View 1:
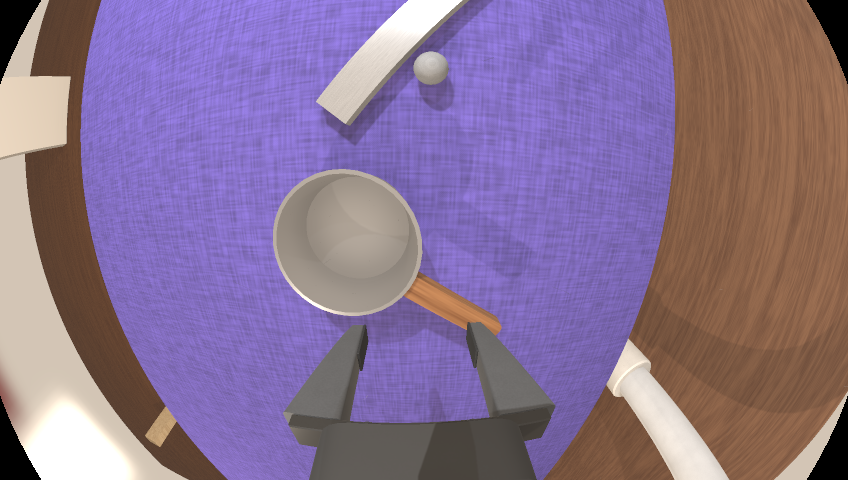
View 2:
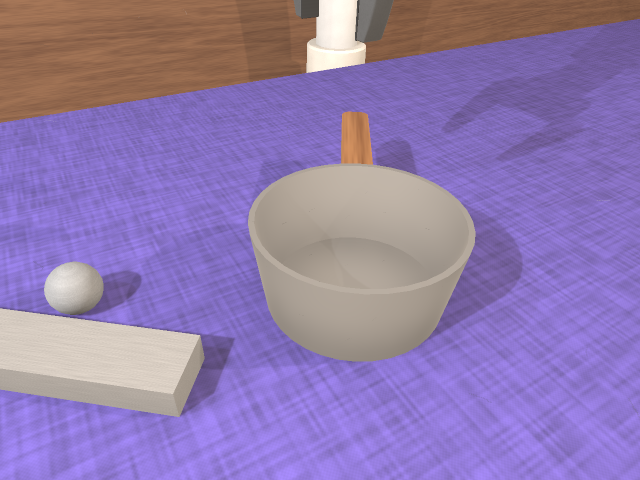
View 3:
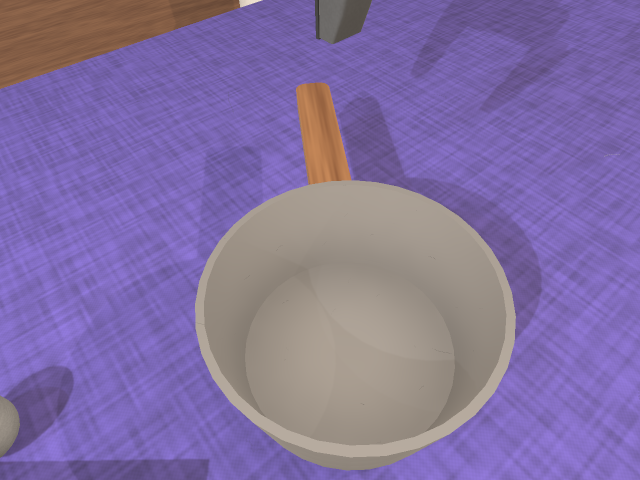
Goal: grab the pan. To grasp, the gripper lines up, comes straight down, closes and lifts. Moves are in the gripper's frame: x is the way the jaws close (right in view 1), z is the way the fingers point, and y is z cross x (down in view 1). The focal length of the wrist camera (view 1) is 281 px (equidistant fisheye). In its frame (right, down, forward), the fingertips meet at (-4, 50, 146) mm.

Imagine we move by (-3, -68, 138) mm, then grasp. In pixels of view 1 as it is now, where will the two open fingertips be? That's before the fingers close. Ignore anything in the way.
(381, 178) and (439, 177)

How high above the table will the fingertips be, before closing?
10 mm

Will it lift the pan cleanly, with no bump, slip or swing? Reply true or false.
false

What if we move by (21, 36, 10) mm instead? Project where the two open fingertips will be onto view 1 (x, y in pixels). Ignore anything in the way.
(408, 367) and (491, 362)

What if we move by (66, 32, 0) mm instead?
(482, 369) and (560, 358)

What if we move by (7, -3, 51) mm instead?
(387, 284) and (464, 282)

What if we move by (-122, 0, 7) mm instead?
(201, 313) and (262, 320)
